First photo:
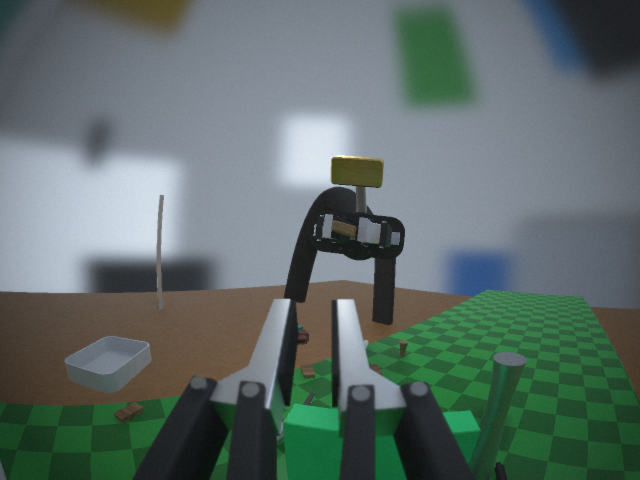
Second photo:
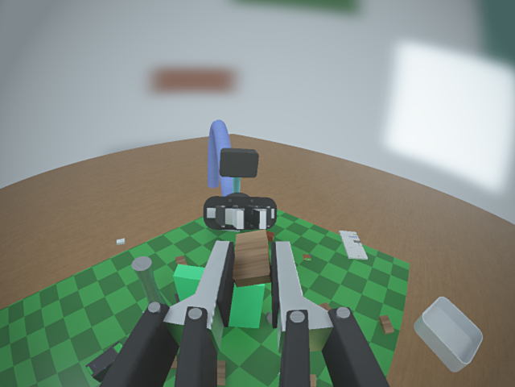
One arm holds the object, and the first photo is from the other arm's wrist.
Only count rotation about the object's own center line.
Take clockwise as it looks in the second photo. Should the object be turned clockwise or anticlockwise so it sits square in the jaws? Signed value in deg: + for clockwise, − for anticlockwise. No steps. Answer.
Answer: 10
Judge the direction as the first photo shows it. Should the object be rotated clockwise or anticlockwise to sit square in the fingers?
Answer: Anticlockwise
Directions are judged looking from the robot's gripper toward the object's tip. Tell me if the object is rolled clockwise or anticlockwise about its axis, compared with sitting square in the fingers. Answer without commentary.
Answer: Anticlockwise
